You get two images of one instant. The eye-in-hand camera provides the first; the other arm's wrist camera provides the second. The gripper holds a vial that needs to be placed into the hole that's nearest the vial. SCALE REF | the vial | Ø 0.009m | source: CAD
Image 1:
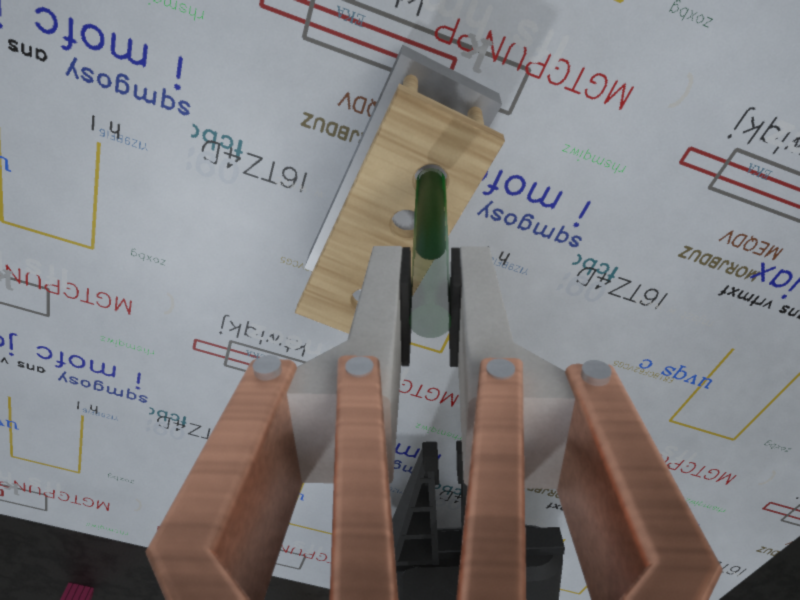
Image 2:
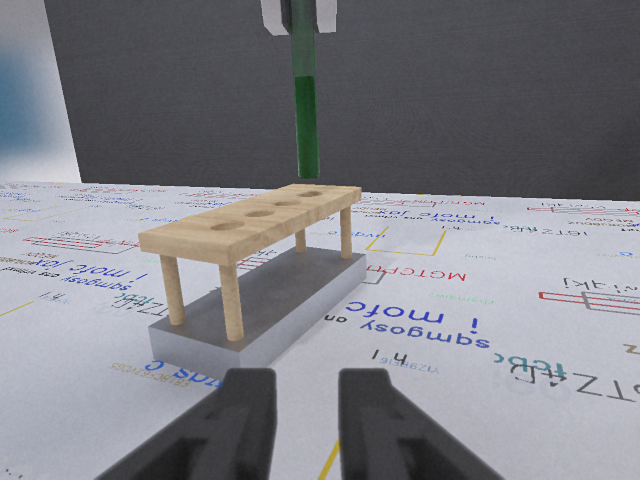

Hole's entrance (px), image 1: (430, 181)
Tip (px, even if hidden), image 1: (431, 180)
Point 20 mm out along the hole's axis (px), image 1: (430, 210)
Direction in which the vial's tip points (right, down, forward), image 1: [0.04, -0.58, 0.81]
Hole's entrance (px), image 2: (309, 194)
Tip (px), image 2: (309, 177)
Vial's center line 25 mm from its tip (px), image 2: (306, 115)
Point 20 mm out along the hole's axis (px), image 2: (306, 145)
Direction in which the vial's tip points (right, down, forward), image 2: [0.04, 0.96, 0.28]
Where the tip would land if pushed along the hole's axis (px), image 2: (310, 192)
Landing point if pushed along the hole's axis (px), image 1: (431, 171)
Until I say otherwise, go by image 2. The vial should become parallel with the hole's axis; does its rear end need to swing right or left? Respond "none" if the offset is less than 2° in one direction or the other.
none
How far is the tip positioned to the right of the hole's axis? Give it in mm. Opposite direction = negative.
0.3
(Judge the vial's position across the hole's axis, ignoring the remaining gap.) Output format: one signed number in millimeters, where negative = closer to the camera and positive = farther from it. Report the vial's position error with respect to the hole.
3.1
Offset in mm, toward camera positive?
-3.1 mm
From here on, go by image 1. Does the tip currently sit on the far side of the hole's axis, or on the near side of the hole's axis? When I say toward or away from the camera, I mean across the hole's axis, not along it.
Near side
